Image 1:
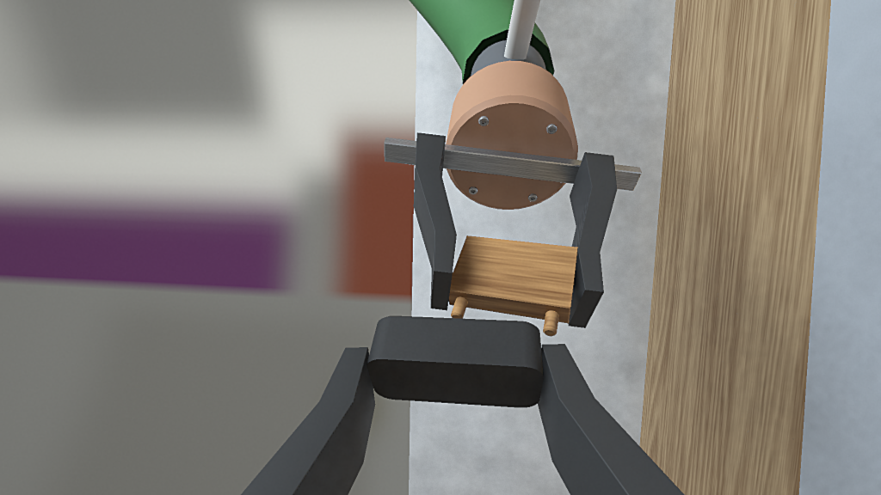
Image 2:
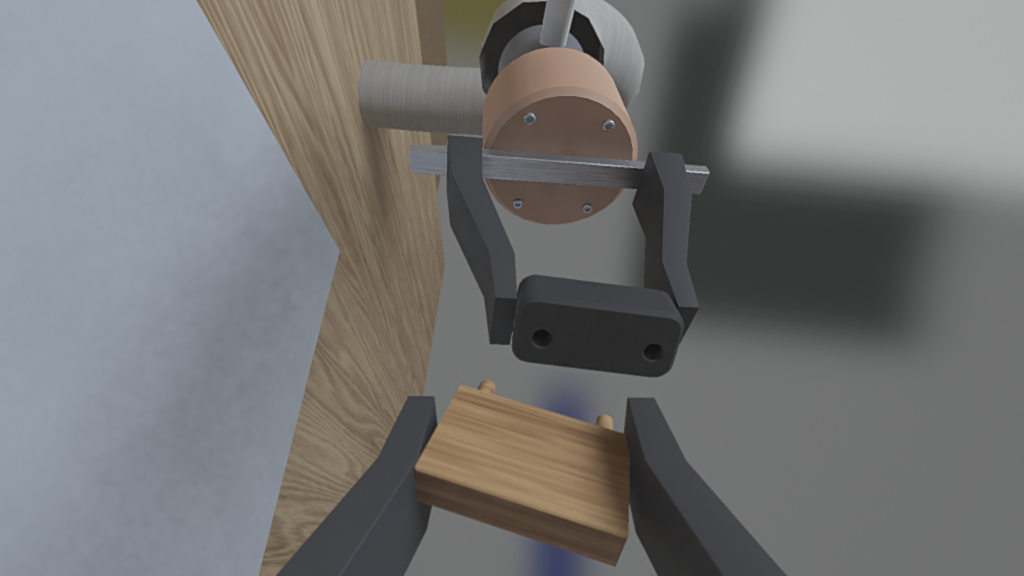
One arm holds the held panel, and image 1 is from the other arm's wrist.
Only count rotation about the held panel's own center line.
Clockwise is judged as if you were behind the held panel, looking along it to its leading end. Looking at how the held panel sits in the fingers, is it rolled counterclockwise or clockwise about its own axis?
Clockwise

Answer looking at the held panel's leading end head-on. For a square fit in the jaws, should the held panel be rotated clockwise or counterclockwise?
Clockwise

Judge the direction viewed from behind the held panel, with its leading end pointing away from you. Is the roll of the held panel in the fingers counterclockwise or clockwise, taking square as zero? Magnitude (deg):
12 deg clockwise

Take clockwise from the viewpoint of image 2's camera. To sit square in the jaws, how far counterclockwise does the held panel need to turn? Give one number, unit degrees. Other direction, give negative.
+12

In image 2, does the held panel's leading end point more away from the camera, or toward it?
Away
